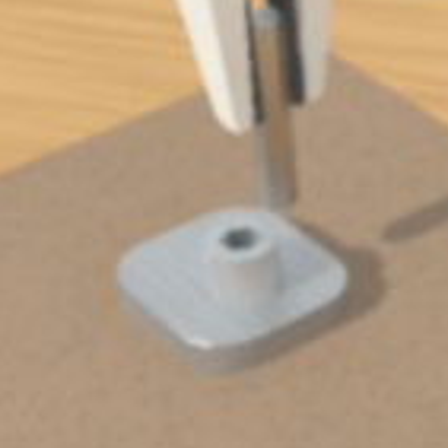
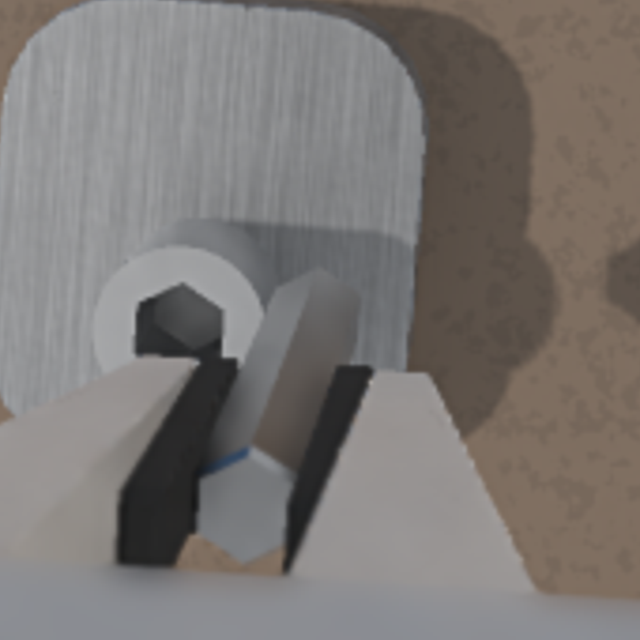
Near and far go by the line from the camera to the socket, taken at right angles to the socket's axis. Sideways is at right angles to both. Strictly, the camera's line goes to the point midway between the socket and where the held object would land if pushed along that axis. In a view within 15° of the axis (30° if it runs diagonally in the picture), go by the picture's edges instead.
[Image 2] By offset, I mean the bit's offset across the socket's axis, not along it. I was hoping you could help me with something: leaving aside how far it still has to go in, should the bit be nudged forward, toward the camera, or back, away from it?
back

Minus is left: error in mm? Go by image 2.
6.8 mm
